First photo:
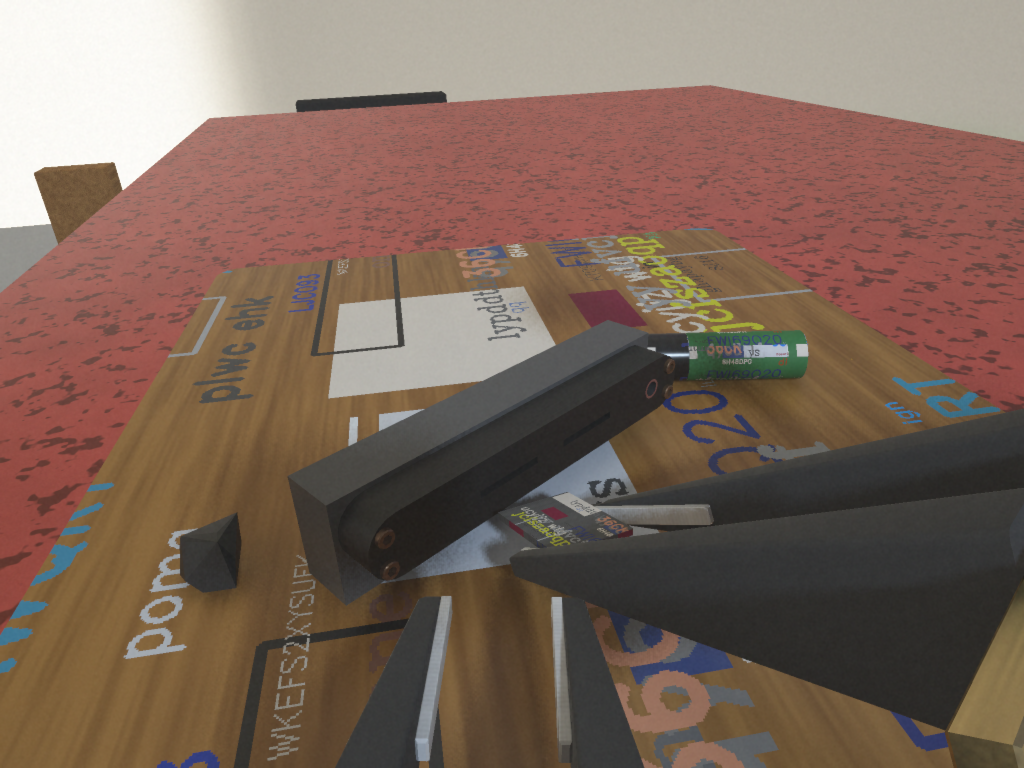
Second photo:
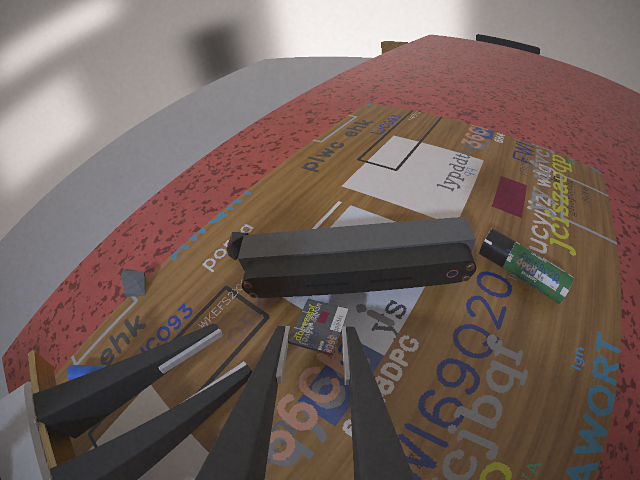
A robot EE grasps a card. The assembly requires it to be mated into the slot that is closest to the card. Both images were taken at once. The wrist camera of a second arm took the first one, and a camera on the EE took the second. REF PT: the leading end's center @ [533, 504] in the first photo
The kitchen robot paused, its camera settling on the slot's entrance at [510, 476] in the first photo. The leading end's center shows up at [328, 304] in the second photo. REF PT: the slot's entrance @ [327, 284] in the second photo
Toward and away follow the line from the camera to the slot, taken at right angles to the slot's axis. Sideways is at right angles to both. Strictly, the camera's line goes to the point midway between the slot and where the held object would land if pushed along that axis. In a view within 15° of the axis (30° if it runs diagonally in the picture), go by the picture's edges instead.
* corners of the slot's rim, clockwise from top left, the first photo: [480, 491], [537, 456], [537, 462], [480, 498]
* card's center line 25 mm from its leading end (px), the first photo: [581, 534]
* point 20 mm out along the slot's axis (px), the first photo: [560, 504]
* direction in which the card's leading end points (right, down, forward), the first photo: [-0.48, -0.17, 0.86]
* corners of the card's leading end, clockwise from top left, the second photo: [308, 298], [348, 307], [348, 310], [308, 300]
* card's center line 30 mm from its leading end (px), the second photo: [311, 345]
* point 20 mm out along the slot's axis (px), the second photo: [327, 315]
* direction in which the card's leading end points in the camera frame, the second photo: [0.30, -0.54, 0.79]
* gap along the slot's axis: 10 mm
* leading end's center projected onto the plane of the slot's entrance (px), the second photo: [328, 290]
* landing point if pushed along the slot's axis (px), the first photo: [509, 491]

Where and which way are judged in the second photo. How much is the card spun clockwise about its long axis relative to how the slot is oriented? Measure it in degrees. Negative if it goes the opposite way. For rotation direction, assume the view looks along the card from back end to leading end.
7.0

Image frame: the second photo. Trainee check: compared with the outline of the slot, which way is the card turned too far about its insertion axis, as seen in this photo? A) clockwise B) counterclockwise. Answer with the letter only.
A

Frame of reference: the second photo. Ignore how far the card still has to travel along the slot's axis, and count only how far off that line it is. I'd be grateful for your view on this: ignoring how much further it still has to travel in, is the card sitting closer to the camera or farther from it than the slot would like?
farther

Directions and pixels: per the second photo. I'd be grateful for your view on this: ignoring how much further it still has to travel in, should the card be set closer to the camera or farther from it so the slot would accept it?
closer

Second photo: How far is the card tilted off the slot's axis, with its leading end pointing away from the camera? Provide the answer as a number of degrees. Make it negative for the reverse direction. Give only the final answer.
12.3

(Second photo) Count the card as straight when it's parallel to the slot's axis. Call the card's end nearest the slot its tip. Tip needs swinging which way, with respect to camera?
Toward the camera.

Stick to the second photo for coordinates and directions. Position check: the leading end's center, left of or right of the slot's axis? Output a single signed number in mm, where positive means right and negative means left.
0

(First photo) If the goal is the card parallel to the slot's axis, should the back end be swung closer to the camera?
no

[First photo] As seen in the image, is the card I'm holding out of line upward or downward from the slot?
downward

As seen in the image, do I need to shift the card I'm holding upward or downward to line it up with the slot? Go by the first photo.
upward
